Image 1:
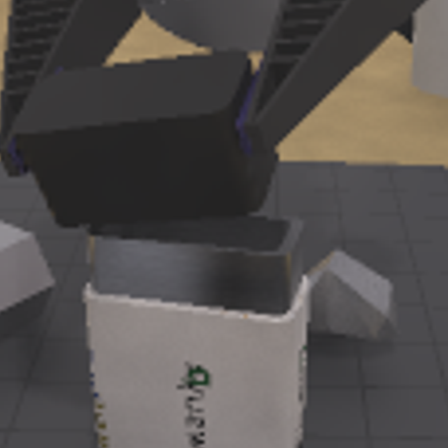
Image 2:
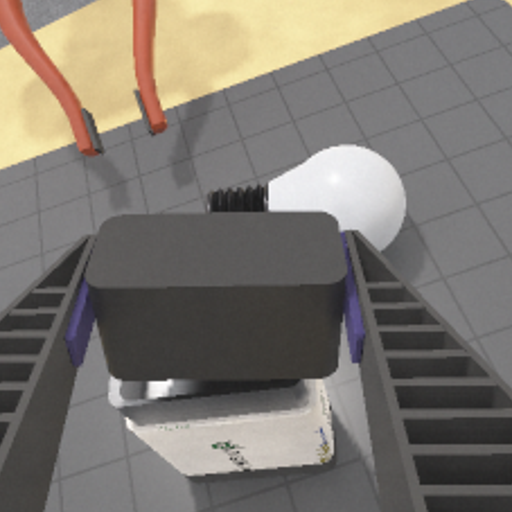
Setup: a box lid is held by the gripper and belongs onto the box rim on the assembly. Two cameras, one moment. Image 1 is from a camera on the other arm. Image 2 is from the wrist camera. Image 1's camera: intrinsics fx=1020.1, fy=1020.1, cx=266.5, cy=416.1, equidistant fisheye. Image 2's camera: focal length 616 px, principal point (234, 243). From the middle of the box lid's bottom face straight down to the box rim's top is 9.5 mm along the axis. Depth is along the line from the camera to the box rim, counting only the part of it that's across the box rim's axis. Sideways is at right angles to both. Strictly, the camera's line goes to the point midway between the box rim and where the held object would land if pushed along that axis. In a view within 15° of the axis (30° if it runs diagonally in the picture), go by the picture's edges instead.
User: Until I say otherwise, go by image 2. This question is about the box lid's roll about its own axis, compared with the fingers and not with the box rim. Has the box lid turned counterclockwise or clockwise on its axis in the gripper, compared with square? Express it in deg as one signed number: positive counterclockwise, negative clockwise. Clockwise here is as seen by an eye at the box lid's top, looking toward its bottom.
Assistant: 0
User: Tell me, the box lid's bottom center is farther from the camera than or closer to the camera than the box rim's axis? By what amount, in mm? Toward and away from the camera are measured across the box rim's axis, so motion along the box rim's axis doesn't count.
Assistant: 4.4 mm closer
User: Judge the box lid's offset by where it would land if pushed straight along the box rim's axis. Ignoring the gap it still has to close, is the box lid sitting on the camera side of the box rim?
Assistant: Yes
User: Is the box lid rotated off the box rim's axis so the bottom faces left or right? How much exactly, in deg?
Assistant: 18 degrees left
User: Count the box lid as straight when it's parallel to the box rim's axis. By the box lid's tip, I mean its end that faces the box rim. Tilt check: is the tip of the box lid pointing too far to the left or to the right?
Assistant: left
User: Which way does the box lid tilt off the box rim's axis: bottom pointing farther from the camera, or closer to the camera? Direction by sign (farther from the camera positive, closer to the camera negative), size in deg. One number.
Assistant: -11
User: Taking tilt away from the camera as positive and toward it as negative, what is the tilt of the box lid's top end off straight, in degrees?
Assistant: +11°
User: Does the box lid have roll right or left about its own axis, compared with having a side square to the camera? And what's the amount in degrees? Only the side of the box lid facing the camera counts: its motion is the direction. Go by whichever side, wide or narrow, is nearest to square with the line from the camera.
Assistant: 5 degrees left
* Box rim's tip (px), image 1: (196, 226)
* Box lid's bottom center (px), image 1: (165, 187)
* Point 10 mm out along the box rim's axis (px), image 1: (195, 189)
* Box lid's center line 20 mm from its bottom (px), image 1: (140, 124)
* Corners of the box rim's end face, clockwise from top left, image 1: (115, 199), (307, 219), (288, 257), (82, 234)
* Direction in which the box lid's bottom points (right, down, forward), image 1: [0.23, 0.62, 0.75]
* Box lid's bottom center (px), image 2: (223, 339)
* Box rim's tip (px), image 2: (202, 356)
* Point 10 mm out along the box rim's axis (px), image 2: (192, 340)
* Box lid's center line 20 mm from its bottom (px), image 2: (219, 280)
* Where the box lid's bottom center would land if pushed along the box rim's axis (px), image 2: (232, 354)
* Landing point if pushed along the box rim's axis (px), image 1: (166, 222)
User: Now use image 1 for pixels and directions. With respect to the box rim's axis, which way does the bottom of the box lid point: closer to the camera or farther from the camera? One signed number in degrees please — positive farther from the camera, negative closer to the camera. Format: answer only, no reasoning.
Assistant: 14
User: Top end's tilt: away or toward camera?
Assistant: toward
